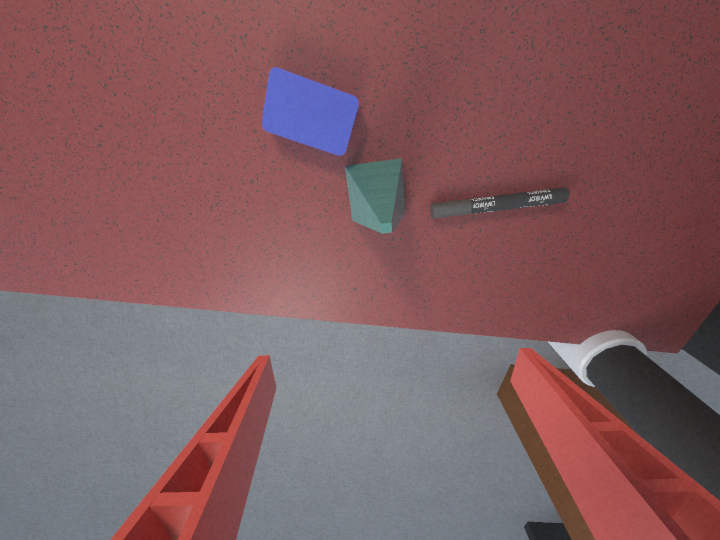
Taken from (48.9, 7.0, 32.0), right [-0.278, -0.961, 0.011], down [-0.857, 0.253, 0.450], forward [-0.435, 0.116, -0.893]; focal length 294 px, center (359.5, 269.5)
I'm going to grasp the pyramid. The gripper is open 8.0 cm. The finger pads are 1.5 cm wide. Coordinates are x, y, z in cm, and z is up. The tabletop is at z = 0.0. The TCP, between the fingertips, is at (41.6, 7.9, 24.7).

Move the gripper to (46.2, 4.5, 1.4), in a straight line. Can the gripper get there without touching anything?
No.

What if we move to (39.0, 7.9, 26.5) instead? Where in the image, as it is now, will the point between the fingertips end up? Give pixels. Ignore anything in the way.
(418, 467)

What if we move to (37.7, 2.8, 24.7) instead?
(553, 412)

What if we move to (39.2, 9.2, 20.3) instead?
(369, 342)

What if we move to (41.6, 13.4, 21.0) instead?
(269, 334)
